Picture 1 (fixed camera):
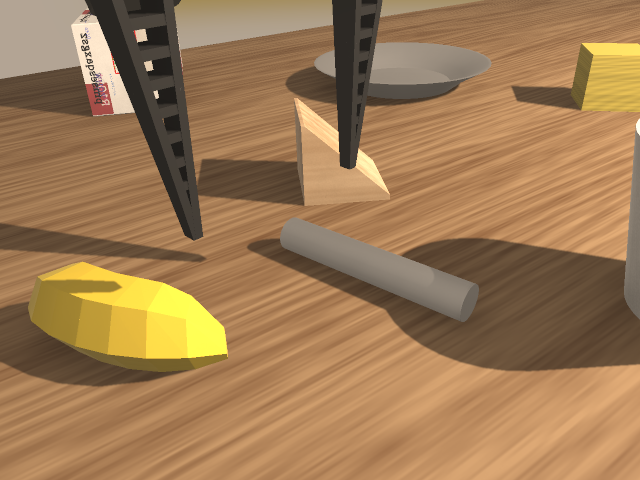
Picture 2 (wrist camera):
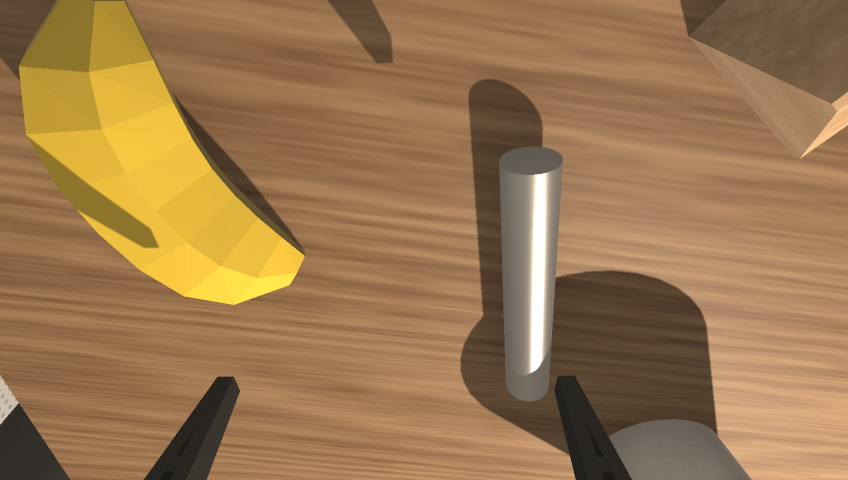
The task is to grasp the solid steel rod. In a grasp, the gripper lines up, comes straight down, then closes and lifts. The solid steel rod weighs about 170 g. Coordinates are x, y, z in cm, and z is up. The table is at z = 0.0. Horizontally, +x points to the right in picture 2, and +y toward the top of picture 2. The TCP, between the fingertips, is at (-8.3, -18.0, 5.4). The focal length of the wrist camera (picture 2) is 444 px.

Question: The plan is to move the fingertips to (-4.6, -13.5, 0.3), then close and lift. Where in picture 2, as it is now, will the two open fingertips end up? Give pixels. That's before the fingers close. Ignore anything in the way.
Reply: (394, 123) and (678, 119)

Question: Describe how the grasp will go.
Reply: The fingers miss it, and close on air.
